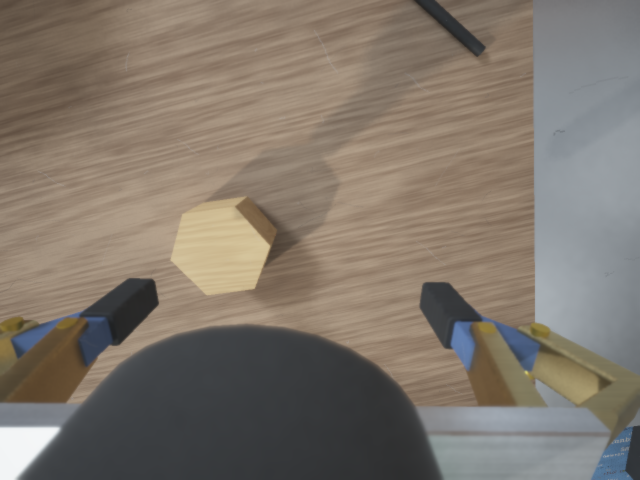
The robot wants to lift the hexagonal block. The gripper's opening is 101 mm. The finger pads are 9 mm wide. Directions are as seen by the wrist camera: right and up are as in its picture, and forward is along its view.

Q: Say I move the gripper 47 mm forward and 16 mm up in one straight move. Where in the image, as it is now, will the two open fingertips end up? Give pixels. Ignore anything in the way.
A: (204, 247) and (390, 250)

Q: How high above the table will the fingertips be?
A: 2 mm

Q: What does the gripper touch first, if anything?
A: The hexagonal block

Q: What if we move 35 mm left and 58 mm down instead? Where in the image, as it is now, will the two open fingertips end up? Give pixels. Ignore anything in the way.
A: (66, 444) and (329, 446)
